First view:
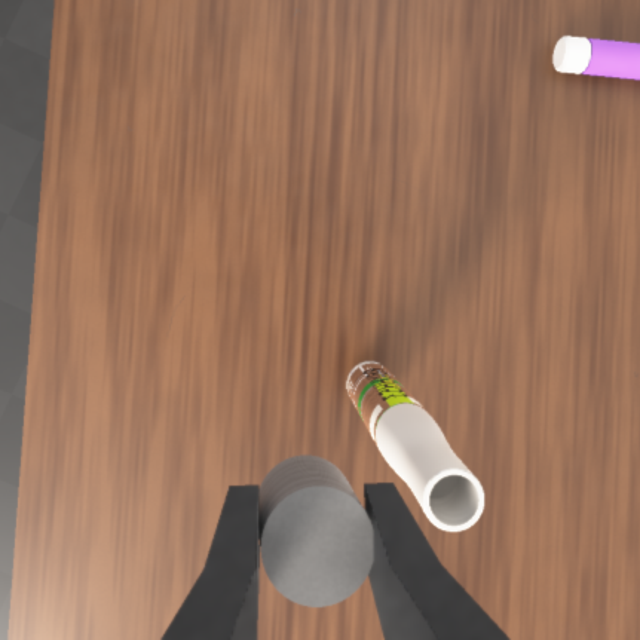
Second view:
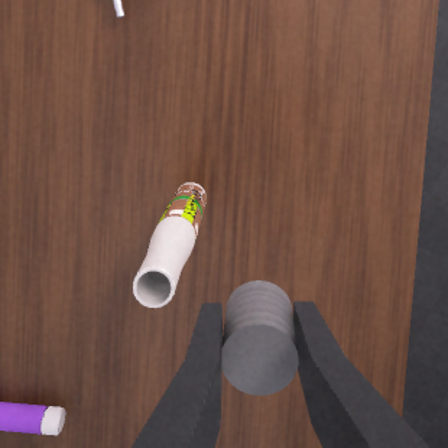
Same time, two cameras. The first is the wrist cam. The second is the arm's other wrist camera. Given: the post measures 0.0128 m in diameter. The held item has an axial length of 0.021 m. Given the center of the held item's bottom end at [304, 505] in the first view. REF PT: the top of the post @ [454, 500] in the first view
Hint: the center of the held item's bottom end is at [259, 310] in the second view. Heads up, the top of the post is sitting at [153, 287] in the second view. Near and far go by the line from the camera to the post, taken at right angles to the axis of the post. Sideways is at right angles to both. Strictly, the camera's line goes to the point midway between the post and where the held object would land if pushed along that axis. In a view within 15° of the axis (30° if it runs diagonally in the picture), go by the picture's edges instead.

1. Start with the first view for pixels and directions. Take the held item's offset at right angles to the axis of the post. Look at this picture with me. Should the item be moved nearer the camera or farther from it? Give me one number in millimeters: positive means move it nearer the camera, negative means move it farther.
-15.7 mm
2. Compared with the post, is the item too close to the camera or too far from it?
Too close
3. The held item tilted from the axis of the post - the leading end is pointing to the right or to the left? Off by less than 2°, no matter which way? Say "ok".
left
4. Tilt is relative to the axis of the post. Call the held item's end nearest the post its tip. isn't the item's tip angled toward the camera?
no
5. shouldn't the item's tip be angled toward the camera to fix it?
yes
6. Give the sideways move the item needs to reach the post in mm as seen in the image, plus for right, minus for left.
+27.2 mm
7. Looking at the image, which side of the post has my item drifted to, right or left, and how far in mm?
Left, 27.2 mm
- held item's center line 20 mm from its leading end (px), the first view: [317, 543]
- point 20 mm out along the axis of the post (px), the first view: [486, 544]
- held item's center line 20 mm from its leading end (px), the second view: [259, 357]
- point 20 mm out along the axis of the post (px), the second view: [139, 322]
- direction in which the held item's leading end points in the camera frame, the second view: [0.04, -0.15, 0.99]
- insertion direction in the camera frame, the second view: [0.00, -0.07, 1.00]
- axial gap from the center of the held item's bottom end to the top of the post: 8.3 mm
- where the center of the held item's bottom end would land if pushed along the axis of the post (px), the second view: [258, 297]
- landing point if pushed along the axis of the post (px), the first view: [301, 489]
